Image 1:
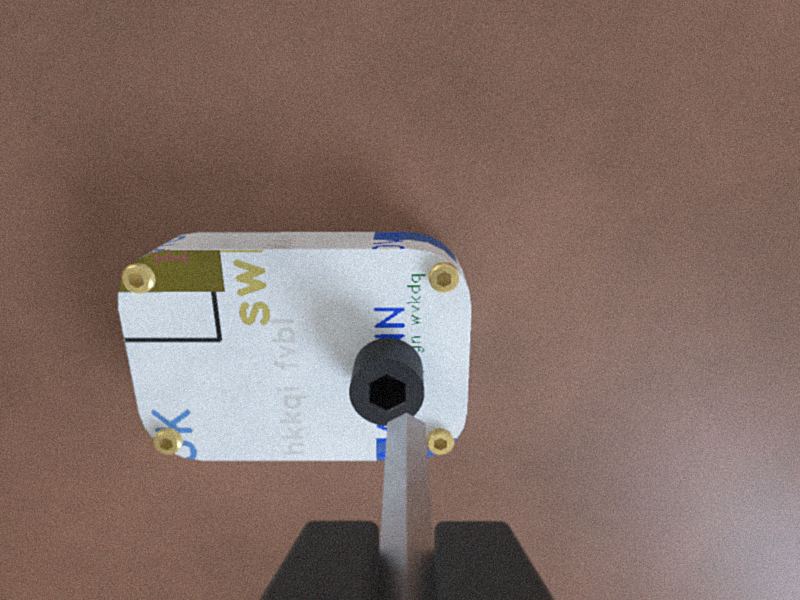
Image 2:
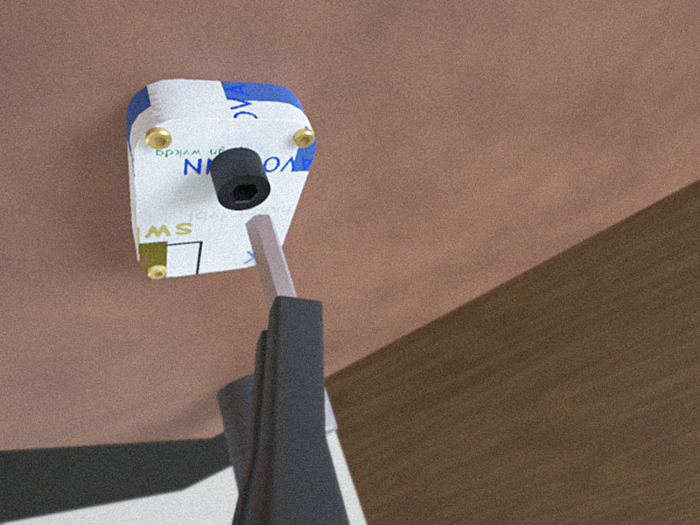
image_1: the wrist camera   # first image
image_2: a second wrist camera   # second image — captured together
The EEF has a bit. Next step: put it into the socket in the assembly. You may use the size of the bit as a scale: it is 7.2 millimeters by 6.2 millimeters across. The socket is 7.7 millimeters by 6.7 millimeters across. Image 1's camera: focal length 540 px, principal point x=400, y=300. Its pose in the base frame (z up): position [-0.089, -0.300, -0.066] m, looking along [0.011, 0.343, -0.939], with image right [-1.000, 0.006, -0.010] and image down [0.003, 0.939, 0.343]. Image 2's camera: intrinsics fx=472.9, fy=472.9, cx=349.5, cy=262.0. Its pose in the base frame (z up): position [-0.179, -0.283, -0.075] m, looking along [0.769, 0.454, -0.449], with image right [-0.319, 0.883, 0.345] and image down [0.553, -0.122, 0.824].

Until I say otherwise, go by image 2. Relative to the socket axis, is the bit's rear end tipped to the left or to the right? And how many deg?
Left, 2°

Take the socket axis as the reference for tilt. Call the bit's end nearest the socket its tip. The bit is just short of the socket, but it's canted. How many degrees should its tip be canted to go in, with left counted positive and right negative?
+2°

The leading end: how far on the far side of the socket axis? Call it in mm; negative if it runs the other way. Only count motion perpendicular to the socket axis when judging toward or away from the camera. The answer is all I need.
-3.4

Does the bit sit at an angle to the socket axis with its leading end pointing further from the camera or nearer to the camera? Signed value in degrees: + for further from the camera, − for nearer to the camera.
1

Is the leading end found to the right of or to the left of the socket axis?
Right

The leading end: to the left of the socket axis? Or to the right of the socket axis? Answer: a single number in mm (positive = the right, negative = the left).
1.3
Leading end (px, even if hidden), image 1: x=406, y=430
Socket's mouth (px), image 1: x=386, y=393
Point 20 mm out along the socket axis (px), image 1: x=382, y=460
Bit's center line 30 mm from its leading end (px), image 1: x=406, y=576
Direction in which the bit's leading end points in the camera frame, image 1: [0.01, -0.32, 0.95]
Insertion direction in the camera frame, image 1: [0.01, -0.34, 0.94]
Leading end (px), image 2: x=259, y=221
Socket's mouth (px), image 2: x=244, y=193
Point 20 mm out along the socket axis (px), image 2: x=264, y=256
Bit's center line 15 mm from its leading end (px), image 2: x=274, y=272
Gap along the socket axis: 12.1 mm
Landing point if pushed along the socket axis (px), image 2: x=246, y=184
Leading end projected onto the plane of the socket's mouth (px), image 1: x=406, y=393

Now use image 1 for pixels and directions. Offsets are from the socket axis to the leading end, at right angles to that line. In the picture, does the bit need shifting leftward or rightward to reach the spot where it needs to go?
It needs shifting leftward.
